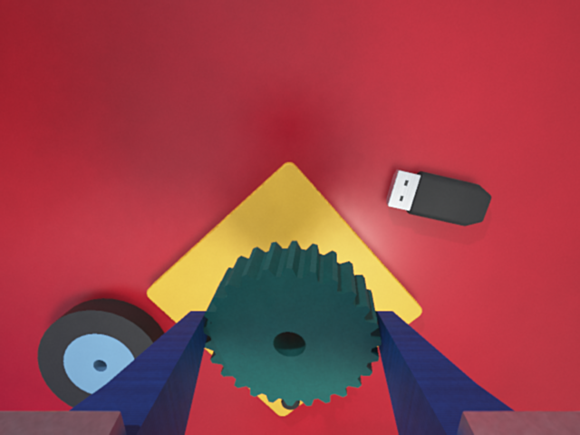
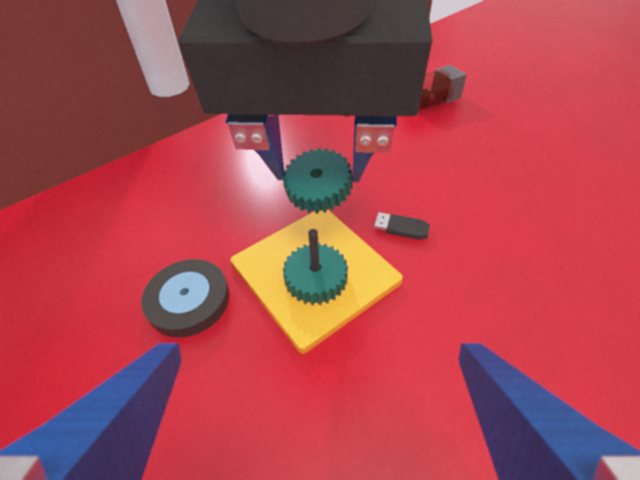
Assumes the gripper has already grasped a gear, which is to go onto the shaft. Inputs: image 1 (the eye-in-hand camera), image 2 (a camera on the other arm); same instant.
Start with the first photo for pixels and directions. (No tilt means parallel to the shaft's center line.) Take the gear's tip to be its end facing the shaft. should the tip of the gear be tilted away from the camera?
yes

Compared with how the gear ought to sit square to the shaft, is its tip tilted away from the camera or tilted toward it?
Toward it

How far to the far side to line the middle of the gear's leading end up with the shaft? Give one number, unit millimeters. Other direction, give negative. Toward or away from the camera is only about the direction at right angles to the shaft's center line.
33

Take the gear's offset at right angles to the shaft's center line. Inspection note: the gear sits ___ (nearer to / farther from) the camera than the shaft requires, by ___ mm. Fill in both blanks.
Nearer to, 33 mm

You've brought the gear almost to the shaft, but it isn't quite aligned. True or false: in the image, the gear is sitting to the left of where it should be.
False

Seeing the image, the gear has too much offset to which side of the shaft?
The right
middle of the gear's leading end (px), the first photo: [294, 310]
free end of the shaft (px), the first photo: [290, 403]
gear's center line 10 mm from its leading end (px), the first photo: [290, 338]
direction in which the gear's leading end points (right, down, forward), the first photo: [0.10, -0.41, 0.90]
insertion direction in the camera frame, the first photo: [0.00, -0.25, 0.97]
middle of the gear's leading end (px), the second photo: [319, 186]
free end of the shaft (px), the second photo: [312, 231]
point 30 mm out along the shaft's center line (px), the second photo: [310, 191]
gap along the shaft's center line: 5 mm
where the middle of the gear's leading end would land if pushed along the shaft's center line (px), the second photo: [319, 192]
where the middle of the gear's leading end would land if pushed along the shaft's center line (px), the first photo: [294, 301]
